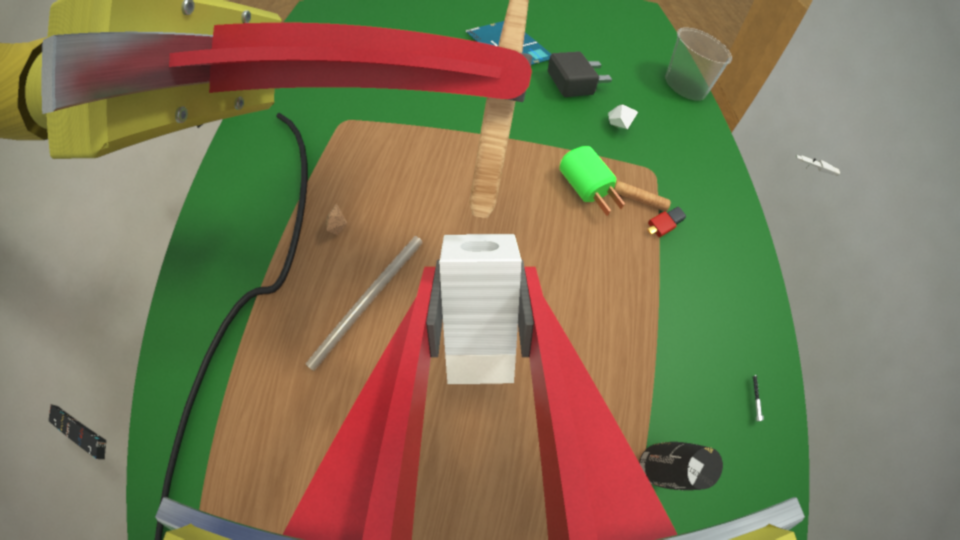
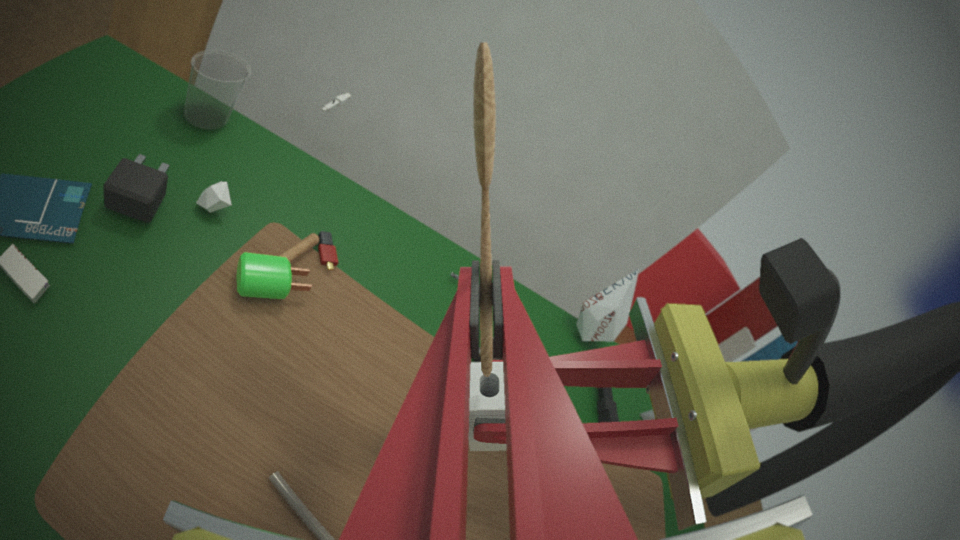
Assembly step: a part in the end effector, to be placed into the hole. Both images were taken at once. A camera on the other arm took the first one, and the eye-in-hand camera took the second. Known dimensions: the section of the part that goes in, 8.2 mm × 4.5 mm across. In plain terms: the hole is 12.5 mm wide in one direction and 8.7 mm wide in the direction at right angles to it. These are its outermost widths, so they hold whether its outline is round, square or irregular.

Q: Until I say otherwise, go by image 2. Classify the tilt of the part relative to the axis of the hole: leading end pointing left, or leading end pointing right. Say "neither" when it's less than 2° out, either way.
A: neither
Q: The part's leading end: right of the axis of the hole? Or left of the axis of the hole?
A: left
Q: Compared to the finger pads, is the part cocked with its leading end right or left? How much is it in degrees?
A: 0°
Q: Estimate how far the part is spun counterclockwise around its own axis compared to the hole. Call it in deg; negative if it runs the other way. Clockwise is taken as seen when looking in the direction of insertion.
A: 0
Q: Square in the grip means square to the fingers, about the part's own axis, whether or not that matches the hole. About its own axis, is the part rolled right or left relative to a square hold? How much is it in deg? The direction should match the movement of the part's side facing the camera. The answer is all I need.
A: 0°
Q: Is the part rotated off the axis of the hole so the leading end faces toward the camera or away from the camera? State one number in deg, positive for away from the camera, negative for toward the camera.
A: -9
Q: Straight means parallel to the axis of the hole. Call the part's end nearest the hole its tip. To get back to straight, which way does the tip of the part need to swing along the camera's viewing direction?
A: Away from the camera
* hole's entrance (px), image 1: [479, 246]
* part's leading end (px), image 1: [480, 215]
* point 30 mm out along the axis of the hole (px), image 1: [479, 152]
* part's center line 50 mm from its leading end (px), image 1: [509, 53]
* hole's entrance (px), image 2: [489, 384]
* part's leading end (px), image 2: [486, 372]
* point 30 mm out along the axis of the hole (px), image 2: [489, 344]
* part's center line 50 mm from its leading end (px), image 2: [485, 270]
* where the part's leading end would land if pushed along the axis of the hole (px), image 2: [486, 384]
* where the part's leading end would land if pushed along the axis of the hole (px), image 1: [480, 244]
